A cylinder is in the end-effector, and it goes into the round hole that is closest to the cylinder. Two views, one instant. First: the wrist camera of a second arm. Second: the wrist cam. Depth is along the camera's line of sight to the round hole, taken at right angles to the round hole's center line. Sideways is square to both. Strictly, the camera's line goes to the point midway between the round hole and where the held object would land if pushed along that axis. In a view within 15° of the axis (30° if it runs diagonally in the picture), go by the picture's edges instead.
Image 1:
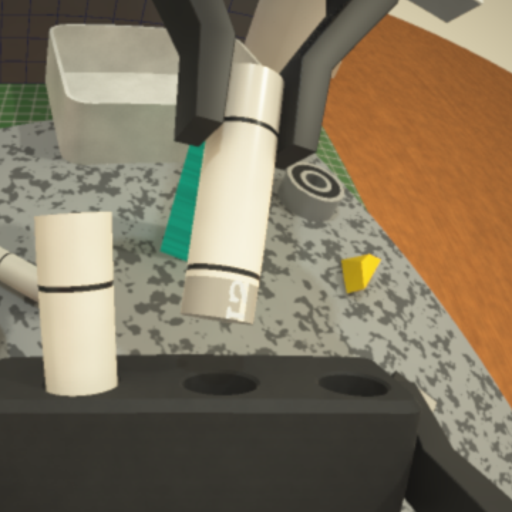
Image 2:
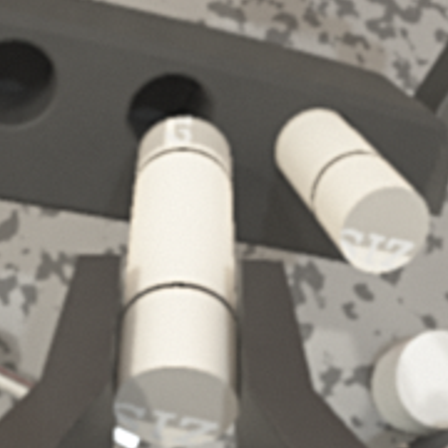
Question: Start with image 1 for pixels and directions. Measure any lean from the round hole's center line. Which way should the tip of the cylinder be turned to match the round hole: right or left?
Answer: Right
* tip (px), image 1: [216, 319]
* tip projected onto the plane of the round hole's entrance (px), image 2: [171, 131]
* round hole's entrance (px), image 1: [219, 381]
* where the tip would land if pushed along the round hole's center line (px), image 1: [215, 377]
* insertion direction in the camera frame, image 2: [-0.20, -0.52, 0.83]
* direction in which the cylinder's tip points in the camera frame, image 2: [0.01, -0.69, 0.72]
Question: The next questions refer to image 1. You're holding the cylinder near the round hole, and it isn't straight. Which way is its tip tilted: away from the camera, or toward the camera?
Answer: toward
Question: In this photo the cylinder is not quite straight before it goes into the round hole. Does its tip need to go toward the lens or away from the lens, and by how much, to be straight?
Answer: Away from the lens, 14.8°
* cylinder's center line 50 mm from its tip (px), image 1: [248, 90]
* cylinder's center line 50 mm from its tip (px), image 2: [176, 390]
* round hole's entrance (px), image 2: [171, 116]
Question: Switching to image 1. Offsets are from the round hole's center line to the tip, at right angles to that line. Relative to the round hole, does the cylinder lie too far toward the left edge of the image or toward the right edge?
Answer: It lies too far toward the left edge.
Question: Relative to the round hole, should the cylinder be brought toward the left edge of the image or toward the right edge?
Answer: It should be brought toward the right edge.
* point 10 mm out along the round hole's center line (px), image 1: [220, 331]
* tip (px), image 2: [184, 156]
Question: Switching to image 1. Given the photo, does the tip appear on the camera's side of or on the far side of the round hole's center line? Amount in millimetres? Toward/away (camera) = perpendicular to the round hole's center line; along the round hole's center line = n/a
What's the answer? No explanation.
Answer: far side, 2.6 mm
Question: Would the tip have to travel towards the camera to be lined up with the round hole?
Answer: yes
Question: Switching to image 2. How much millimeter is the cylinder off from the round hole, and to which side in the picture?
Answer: 1.3 mm to the left
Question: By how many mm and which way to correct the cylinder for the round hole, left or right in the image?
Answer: 1.3 mm right
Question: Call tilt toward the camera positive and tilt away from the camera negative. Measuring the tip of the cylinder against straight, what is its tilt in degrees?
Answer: +5.1°
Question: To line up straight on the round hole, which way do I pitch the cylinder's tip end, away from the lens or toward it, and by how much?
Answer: Away from the lens, 5.1°
